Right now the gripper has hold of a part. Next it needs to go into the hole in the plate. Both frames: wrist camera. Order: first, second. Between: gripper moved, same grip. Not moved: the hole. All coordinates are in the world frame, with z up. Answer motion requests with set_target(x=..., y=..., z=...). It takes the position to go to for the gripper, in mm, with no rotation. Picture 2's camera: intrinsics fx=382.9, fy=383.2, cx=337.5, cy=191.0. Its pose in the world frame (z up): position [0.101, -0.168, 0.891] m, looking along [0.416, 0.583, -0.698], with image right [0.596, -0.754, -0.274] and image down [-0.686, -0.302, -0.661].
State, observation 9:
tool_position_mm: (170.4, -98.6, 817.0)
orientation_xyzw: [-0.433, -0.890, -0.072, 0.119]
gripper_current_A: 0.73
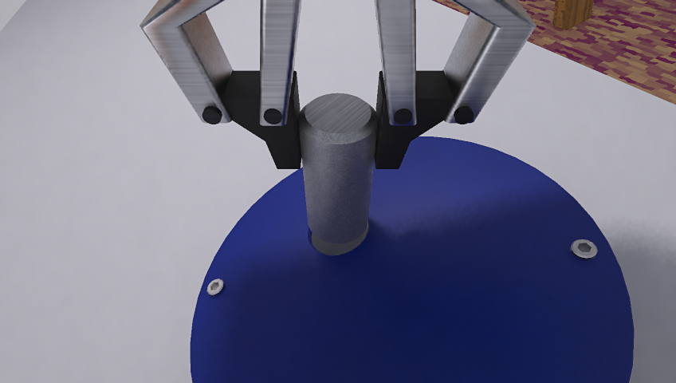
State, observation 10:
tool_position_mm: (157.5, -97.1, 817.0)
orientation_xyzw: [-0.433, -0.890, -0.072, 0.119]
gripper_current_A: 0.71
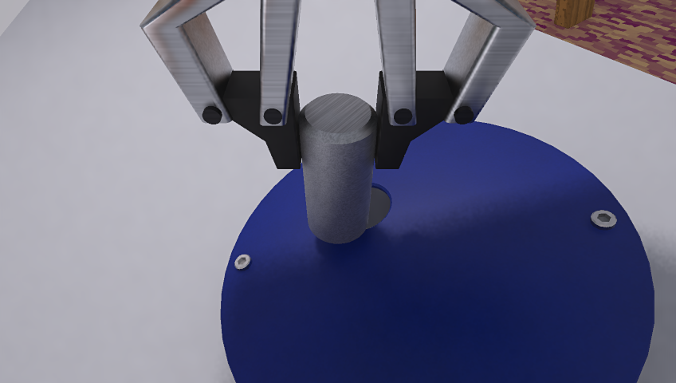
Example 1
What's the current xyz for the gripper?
(157.5, -97.1, 817.0)
